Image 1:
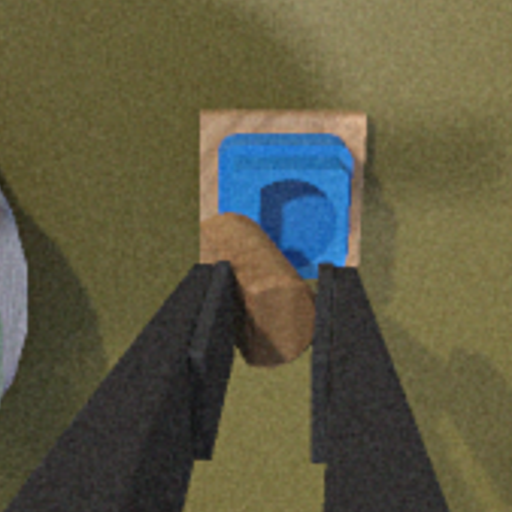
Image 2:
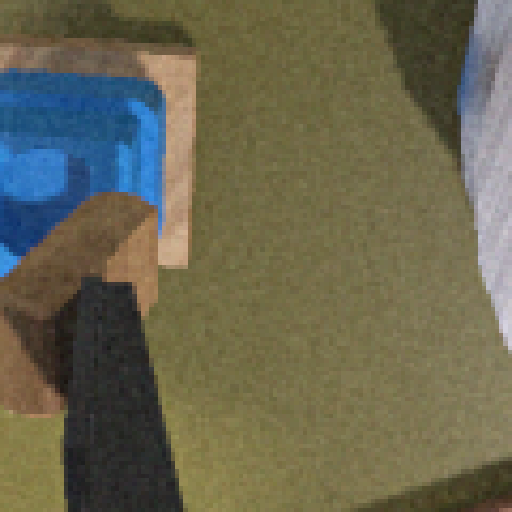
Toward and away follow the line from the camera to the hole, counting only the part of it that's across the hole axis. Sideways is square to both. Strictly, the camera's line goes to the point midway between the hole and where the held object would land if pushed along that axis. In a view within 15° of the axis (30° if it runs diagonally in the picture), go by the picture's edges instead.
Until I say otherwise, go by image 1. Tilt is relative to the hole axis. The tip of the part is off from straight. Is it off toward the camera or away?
toward
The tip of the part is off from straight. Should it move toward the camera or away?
away
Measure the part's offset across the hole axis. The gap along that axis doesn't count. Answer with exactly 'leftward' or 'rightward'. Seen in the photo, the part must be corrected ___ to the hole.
rightward
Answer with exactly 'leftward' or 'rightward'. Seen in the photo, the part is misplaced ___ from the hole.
leftward
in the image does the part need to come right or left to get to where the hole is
right
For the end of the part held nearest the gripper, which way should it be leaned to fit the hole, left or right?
left
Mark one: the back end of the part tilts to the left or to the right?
right
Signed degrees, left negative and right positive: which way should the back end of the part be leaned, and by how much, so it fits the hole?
-13°
